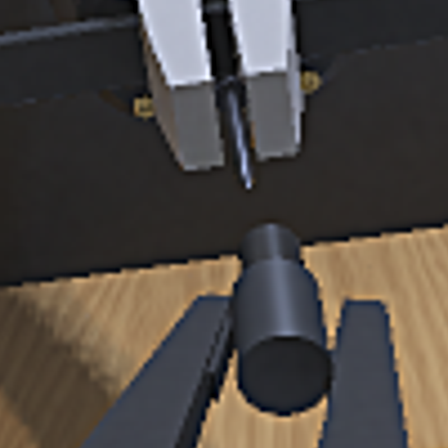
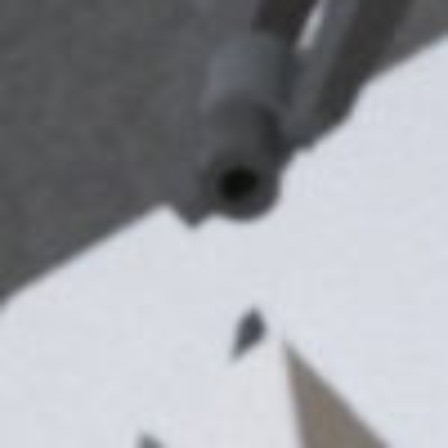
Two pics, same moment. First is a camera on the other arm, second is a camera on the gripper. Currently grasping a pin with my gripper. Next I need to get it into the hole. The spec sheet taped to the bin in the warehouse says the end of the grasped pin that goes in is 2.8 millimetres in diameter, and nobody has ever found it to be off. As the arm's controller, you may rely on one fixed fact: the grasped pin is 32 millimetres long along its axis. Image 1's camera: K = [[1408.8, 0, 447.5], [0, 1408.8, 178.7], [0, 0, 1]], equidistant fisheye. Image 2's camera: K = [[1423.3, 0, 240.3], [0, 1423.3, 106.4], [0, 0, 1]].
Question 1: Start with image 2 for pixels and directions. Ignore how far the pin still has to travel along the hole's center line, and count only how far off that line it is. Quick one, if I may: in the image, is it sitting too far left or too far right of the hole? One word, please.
right
